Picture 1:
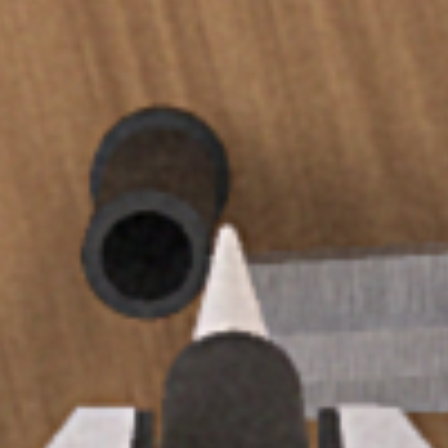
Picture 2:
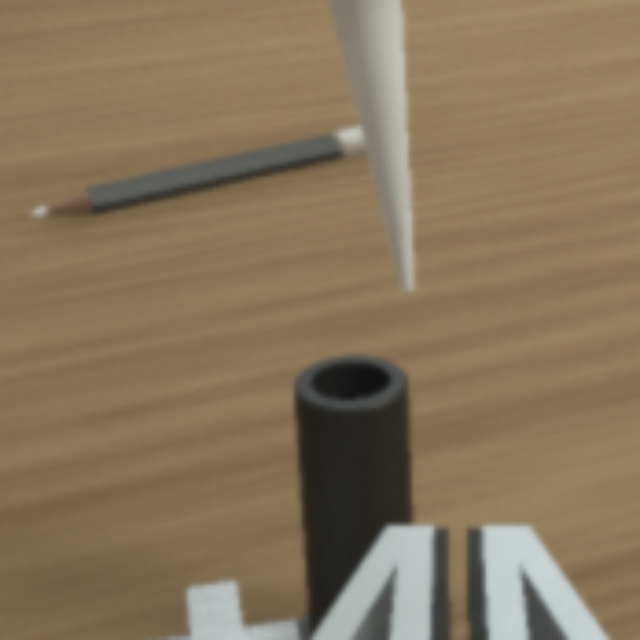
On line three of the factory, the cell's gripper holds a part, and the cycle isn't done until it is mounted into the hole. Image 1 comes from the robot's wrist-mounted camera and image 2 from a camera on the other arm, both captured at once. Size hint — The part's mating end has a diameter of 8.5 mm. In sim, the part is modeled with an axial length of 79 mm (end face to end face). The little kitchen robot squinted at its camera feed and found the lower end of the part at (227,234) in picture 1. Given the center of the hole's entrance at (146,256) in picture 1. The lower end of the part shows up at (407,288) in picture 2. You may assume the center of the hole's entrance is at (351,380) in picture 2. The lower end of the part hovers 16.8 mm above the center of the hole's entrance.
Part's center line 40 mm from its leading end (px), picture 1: (232,397)
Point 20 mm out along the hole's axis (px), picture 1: (138,305)
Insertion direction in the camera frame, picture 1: [0.02, -0.09, 1.00]
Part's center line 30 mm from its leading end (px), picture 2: (373,54)
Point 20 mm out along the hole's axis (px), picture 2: (344,240)
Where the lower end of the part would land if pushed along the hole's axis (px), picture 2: (411,410)
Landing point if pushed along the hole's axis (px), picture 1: (227,198)
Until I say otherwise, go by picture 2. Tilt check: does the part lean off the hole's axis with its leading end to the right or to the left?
Right
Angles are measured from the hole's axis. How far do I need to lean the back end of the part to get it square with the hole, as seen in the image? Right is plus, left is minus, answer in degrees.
5.8°
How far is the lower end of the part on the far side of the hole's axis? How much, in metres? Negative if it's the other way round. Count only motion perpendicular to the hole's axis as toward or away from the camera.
-0.009
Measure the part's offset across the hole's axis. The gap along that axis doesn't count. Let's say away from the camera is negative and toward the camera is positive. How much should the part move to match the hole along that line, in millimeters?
-9 mm
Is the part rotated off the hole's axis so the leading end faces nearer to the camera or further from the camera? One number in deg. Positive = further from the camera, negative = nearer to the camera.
1.3
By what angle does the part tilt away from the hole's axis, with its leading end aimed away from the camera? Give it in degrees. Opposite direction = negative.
1.3
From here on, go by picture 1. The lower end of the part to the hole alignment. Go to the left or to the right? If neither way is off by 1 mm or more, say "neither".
Left
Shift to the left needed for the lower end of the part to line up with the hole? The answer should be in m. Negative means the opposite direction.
0.009
